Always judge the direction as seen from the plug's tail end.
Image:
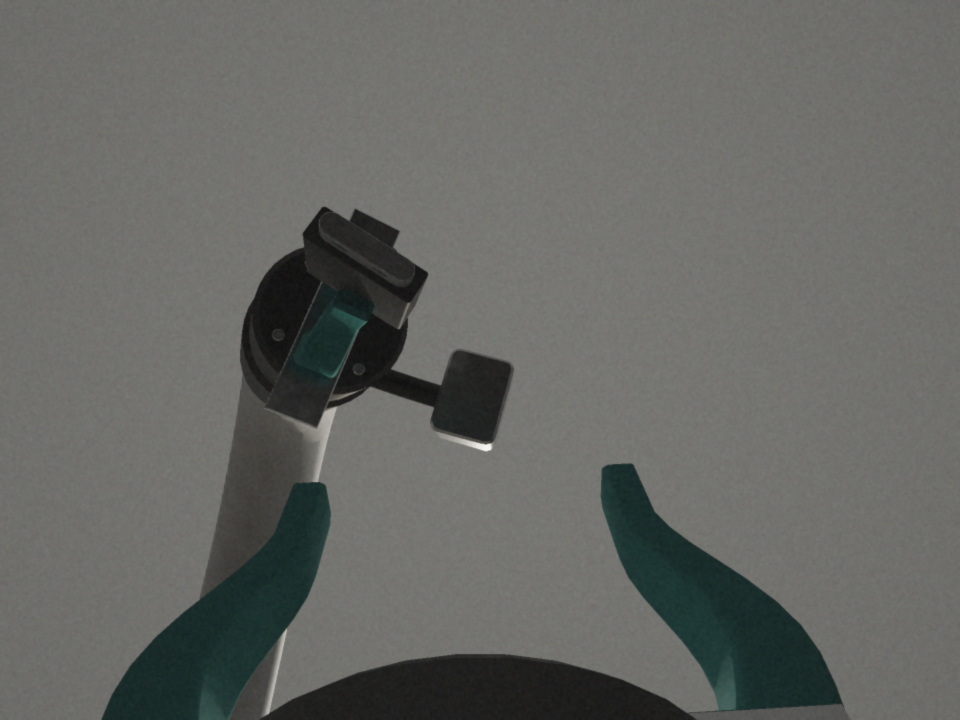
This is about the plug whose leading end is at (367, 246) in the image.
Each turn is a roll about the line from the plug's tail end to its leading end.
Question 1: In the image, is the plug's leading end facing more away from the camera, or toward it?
Toward
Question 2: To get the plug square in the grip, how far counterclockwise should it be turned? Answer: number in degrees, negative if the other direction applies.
-11
